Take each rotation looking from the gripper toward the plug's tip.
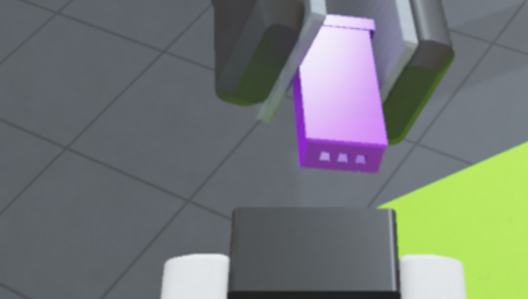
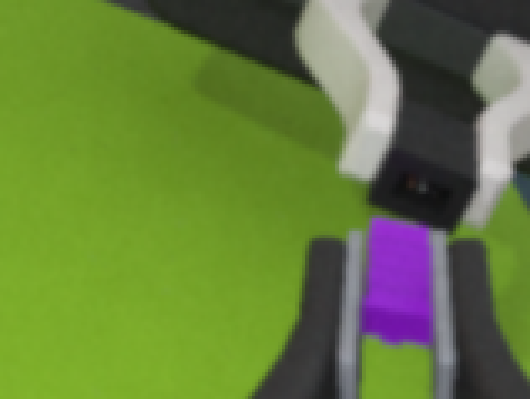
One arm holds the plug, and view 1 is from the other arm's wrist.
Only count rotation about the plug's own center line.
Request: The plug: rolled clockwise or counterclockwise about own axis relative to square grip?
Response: Clockwise
